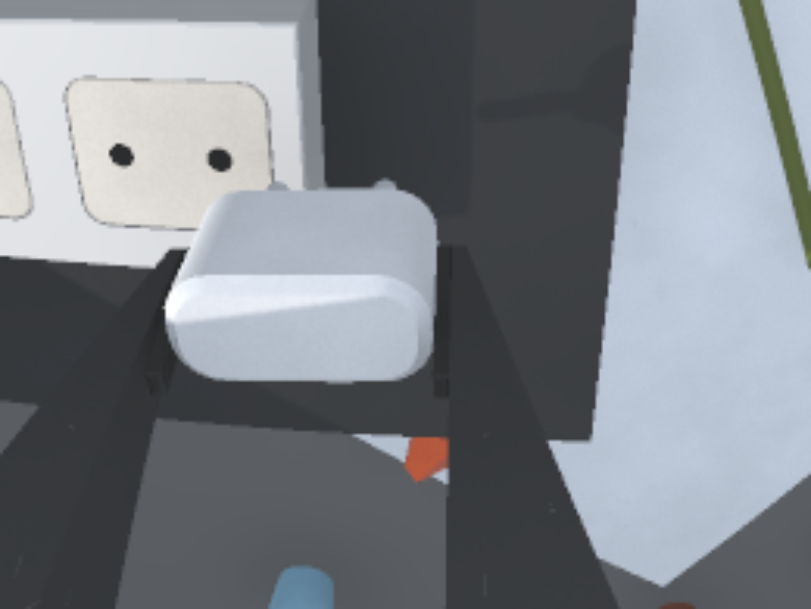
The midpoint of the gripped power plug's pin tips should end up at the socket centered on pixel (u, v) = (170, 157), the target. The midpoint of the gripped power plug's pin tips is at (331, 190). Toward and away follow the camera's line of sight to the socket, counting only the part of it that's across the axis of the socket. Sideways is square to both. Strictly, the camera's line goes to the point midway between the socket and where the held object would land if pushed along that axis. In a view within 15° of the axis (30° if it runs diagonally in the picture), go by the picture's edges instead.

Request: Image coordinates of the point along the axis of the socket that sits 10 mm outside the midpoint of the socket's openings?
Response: (153, 185)

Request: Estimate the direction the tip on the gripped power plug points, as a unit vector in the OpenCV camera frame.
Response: [-0.05, -0.40, 0.92]

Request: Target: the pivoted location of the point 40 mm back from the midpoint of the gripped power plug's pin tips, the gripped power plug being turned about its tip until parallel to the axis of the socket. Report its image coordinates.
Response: (291, 332)

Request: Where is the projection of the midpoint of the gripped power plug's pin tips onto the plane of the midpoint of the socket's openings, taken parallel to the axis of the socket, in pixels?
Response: (334, 180)

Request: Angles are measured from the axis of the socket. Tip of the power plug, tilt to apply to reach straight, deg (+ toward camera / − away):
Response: 3°

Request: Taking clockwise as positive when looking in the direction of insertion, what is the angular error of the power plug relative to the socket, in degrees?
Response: -3°

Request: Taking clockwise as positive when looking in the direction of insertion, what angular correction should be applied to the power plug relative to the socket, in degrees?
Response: 3°
